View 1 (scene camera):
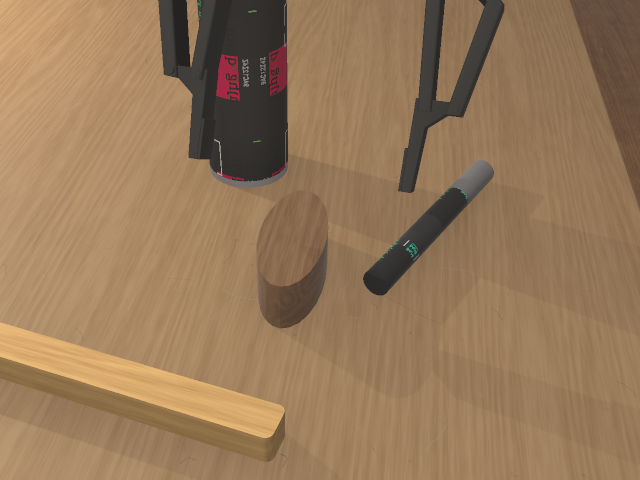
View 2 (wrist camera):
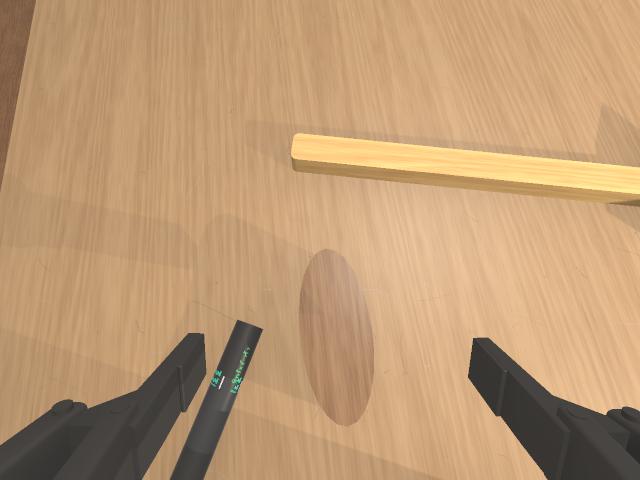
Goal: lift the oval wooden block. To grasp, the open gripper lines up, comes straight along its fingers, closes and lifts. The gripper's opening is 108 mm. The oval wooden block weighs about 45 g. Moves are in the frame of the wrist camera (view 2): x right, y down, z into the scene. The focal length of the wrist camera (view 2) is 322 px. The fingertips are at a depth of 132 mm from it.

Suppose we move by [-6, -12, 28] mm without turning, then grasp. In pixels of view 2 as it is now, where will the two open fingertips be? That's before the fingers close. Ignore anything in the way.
[214, 308] and [432, 312]

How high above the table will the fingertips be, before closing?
38 mm

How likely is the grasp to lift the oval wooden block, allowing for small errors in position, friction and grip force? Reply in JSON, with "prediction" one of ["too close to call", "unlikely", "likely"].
{"prediction": "unlikely"}
